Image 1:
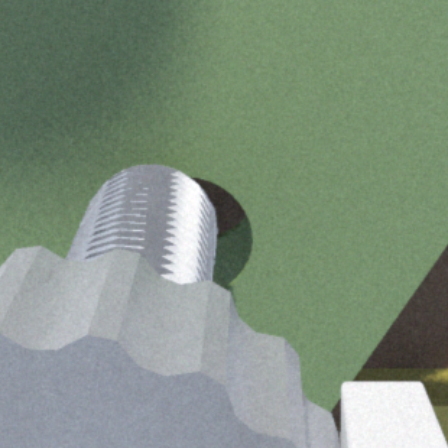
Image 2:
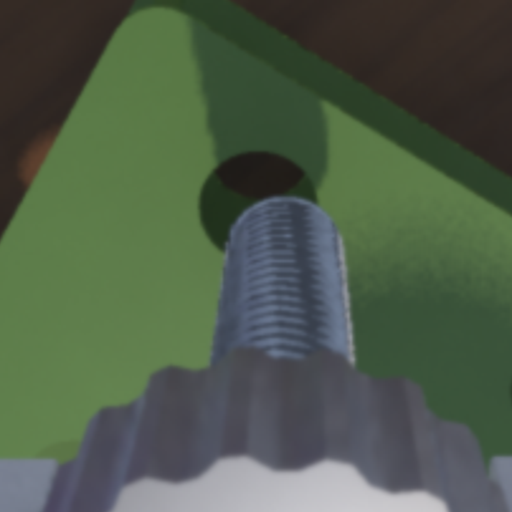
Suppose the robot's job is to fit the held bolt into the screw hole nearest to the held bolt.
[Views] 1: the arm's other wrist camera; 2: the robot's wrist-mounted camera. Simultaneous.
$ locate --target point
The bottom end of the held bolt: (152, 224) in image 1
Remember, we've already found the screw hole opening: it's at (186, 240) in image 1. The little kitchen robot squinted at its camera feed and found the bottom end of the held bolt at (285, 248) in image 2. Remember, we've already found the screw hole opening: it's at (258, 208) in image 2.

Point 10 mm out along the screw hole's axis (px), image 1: (181, 261)
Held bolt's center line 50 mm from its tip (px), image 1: (117, 355)
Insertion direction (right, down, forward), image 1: [0.00, -0.32, 0.95]
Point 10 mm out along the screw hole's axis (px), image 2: (257, 229)
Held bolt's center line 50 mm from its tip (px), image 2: (281, 394)
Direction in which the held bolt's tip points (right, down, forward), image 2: [0.01, -0.45, 0.89]
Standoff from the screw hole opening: 6.5 mm
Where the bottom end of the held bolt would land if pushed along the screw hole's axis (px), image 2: (284, 234)
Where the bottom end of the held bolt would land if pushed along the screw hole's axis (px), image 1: (156, 211)

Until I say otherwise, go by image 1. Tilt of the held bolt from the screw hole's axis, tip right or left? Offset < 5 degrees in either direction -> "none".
none

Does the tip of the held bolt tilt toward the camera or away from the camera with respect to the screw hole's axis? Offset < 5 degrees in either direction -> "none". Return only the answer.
none

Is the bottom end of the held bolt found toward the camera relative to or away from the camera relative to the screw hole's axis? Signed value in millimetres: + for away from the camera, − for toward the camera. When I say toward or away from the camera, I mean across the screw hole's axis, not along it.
-3.2

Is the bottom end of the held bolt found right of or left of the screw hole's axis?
Left

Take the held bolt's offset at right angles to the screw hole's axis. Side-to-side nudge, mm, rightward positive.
5.8 mm

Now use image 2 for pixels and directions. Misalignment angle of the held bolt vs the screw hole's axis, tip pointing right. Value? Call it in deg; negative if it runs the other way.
1.2

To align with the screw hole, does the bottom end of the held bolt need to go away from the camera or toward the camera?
Toward
